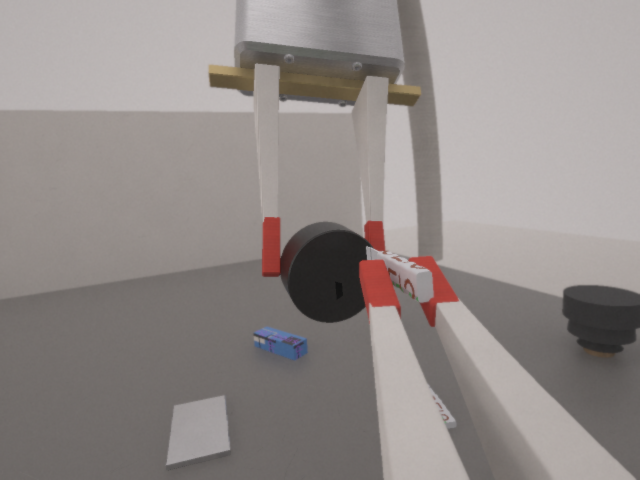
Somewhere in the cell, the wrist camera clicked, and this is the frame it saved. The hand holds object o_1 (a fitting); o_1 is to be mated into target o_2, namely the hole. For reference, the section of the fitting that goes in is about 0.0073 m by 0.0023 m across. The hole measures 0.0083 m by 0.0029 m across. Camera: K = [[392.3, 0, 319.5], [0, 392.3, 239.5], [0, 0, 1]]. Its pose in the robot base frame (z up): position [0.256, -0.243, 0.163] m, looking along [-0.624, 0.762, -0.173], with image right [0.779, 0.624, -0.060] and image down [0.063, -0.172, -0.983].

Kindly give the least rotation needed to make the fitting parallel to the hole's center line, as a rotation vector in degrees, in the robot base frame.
[4, 5, 6]

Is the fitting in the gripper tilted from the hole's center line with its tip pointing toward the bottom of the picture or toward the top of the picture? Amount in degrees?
5.7° down

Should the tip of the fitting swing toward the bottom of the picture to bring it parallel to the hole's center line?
No

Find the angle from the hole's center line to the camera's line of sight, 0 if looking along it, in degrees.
27.8

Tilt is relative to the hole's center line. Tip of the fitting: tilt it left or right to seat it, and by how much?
Left by 5.8°

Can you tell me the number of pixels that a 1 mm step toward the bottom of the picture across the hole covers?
2.3

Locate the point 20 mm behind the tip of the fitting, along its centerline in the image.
(387, 265)

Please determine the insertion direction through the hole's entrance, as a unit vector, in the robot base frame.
[-0.81, 0.58, 0.08]

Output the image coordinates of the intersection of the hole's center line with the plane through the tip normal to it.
(352, 304)

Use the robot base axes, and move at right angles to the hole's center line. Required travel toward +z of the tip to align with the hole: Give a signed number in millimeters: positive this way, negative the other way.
-18.8

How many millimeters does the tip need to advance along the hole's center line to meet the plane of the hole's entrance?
15.9 mm

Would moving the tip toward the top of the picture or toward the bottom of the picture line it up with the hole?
Down

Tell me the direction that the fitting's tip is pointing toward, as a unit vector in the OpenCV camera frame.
[-0.17, -0.13, 0.98]

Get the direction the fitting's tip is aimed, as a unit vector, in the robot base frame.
[-0.75, 0.66, -0.03]

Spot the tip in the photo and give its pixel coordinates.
(369, 254)

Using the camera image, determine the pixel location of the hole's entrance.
(339, 290)

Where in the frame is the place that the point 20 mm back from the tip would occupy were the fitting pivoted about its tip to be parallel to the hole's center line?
(393, 270)

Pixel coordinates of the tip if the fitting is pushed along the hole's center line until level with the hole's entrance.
(353, 244)
